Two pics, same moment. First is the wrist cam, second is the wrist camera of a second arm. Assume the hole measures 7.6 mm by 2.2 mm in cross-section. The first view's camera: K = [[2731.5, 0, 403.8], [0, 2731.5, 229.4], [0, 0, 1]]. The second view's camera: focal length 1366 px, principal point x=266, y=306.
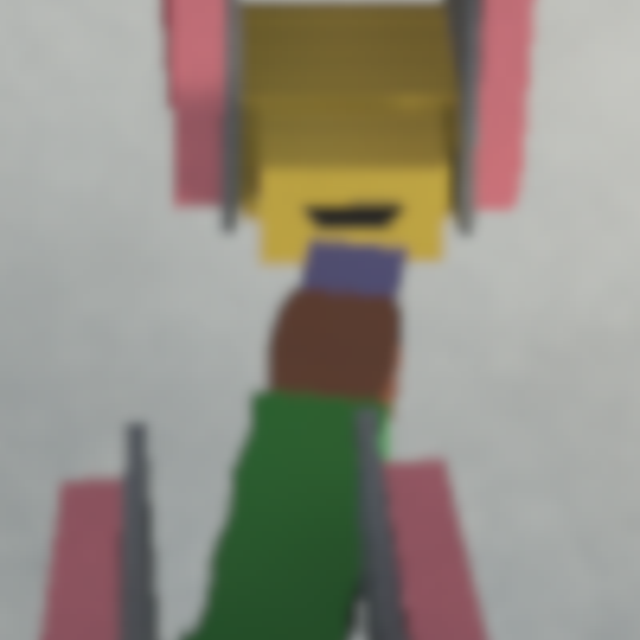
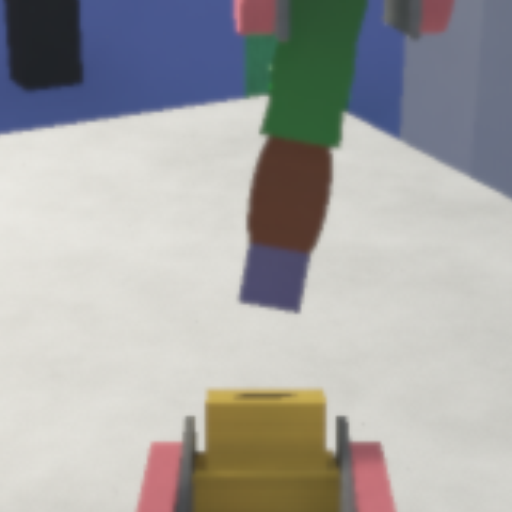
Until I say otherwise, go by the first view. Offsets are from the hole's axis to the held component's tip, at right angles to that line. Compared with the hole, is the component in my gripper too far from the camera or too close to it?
It's too close to the camera.
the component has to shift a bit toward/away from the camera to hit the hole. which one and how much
away, 4.6 mm
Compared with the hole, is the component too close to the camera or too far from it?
Too close
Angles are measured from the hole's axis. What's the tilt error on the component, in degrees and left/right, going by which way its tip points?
10.8° right
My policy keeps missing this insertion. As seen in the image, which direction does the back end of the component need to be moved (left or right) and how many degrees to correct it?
Right, 10.8 degrees
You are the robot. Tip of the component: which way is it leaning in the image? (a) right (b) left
a
